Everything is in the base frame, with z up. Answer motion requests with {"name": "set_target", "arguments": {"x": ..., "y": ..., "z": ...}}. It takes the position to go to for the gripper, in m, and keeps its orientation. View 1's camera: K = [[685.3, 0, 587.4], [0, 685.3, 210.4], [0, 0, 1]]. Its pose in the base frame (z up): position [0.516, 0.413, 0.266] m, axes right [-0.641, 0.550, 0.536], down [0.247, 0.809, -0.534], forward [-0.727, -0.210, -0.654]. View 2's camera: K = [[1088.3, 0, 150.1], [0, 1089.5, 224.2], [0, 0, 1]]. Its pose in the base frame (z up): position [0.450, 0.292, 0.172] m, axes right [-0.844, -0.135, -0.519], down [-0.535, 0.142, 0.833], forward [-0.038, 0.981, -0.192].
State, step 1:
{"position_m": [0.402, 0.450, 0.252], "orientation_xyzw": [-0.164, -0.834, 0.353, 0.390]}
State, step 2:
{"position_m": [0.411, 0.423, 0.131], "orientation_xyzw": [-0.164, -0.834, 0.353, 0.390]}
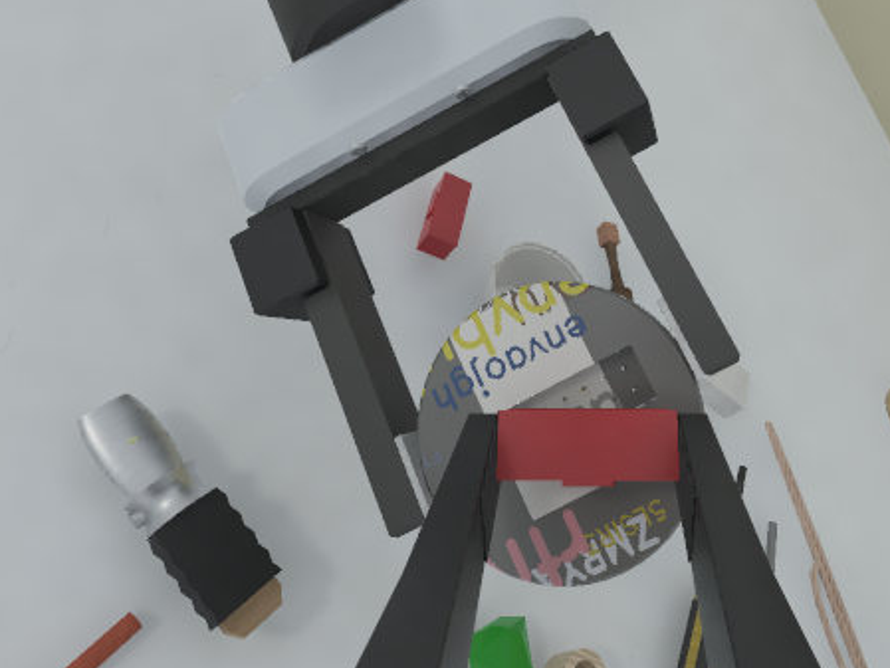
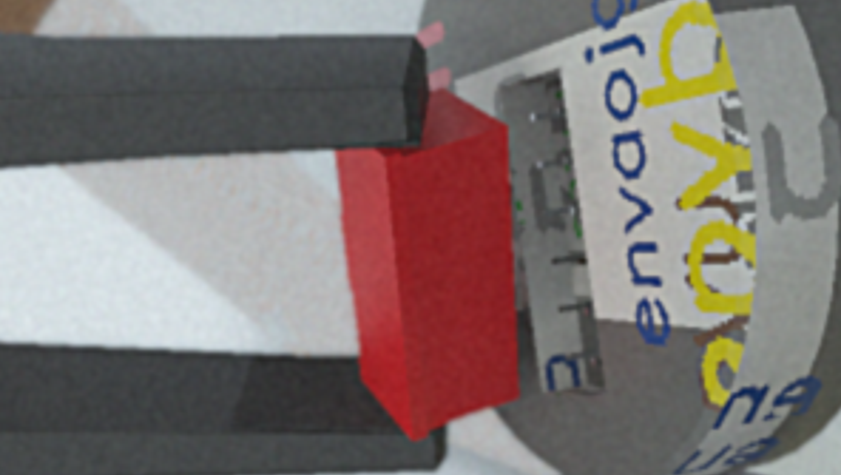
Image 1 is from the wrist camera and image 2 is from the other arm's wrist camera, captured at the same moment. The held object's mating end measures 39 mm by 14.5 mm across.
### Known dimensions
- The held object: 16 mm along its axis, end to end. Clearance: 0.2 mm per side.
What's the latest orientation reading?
[-0.164, -0.834, 0.353, 0.390]
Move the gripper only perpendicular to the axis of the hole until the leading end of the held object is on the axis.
{"name": "set_target", "arguments": {"x": 0.410, "y": 0.415, "z": 0.132}}
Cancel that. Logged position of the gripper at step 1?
[0.402, 0.450, 0.252]
